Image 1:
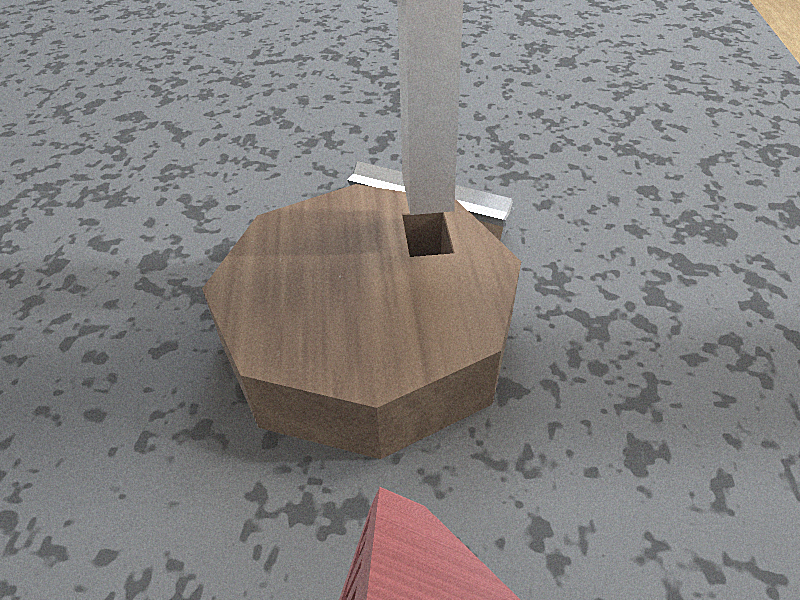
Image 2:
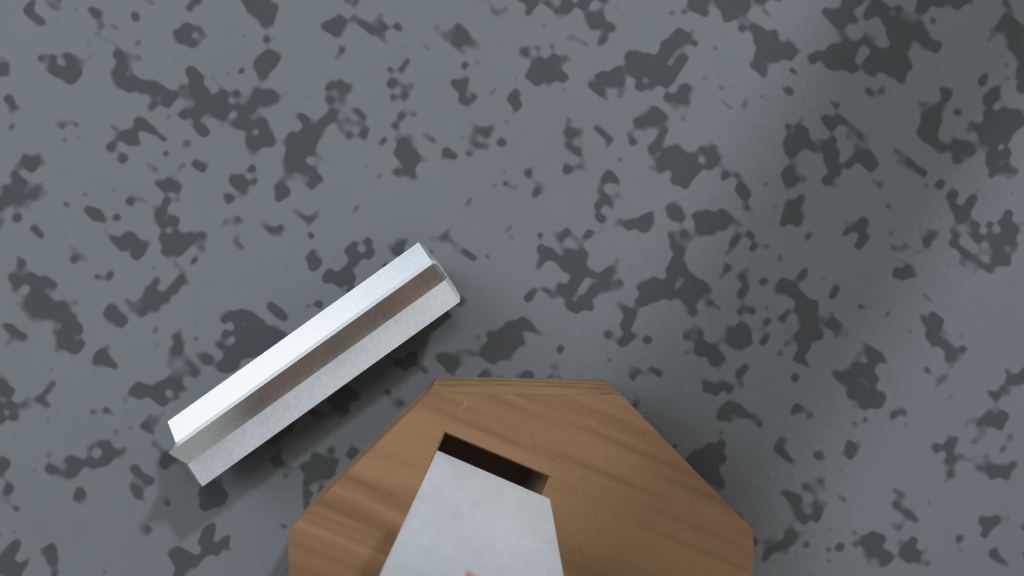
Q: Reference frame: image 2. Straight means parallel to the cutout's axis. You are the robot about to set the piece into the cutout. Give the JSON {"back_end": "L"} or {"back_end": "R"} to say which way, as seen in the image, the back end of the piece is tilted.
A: {"back_end": "L"}
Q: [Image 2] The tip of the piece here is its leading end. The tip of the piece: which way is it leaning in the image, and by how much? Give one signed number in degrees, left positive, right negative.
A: -2°
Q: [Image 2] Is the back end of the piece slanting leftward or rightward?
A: It slants leftward.
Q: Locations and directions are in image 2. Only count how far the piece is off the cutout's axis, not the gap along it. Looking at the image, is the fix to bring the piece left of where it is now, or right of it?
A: The fix is to bring it right.
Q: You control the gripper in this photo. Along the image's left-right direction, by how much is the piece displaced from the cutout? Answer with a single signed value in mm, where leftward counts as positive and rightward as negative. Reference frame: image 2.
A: +0.9 mm
